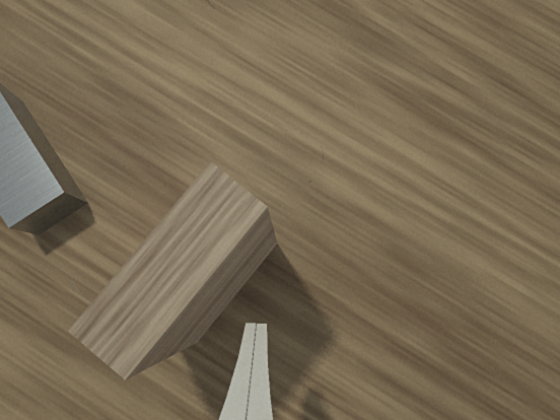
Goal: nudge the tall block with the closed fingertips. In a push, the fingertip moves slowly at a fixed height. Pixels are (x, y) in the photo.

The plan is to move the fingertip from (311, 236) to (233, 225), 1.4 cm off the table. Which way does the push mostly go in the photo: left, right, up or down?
left

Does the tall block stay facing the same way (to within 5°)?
No.
